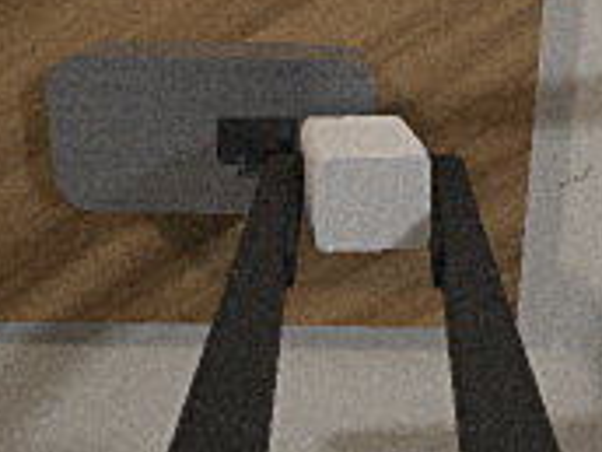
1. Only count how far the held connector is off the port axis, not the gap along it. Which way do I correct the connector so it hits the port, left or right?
left
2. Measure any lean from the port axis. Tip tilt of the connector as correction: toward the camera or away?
As correction, the tip should be tilted 5.2° toward the camera.
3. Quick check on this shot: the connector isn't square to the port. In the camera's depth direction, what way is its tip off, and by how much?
Away from the camera, 5.2°
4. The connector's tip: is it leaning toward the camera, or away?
away
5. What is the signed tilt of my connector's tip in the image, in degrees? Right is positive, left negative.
-4.3°
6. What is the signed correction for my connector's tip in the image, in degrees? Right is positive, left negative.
4.3°
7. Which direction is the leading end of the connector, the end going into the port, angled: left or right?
left
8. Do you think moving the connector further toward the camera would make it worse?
Yes
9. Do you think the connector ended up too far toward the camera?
Yes
